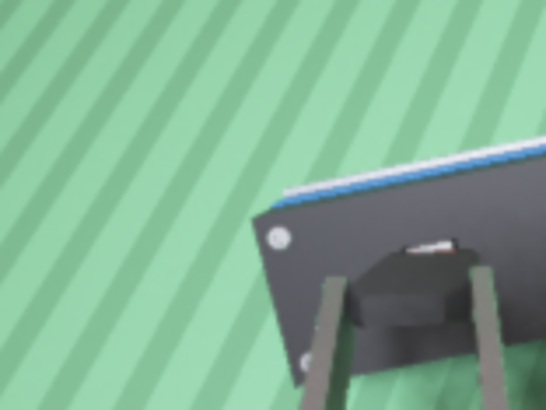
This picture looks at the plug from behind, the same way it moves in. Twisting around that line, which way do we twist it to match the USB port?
Counterclockwise.
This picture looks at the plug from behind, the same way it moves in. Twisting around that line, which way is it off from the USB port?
Clockwise.
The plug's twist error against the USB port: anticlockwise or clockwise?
The twist error is clockwise.
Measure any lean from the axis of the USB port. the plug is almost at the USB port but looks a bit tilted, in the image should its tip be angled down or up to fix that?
its tip should be angled up.
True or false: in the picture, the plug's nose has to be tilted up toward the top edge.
True
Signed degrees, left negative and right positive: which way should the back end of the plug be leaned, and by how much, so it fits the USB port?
+2°
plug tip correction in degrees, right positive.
-2
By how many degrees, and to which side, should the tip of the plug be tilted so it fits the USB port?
2° to the left
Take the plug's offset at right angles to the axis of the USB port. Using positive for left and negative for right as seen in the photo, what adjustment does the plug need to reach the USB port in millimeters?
+2.6 mm
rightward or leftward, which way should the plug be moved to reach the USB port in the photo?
leftward
